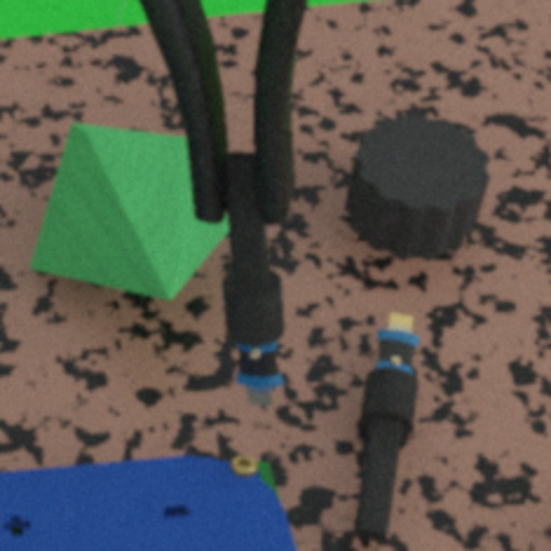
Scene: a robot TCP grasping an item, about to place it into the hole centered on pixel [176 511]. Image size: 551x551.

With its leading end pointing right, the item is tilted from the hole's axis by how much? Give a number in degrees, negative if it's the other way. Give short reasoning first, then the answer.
Leading end at (261, 400)
50 mm back along its center line: (243, 176)
If it were straight, that would be at (276, 174)
The difference has a component of 33.7 px left
At about 6.01 px/mm, that's 33.7 / 6.01 = 5.6 mm
Its tail end leans asin(5.6 / 50) = 6° that way, so its leading end points right
Answer: 6
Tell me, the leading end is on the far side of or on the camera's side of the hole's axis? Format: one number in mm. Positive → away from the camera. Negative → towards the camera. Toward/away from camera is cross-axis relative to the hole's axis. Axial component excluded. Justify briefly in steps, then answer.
Leading end at (261, 400), hole at (176, 511)
Gap along the axis ≈ 15.7 mm
Pushed straight in, it lands at (257, 462)
Its miss has a component of 53.6 px away from the camera
Scale that way ≈ 3.64 px/mm
Offset = 53.6 / 3.64 = 14.7 mm
Answer: 14.7
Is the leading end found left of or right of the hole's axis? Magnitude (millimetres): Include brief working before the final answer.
Leading end at (261, 400), hole at (176, 511)
Gap along the axis ≈ 15.7 mm
Pushed straight in, it lands at (257, 462)
Its miss has a component of 78.0 px right
Scale that way ≈ 5.27 px/mm
Offset = 78.0 / 5.27 = 14.8 mm
Answer: 14.8 mm right
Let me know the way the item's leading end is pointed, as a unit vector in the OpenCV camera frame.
[0.15, 0.78, 0.60]
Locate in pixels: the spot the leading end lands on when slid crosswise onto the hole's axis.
(178, 449)
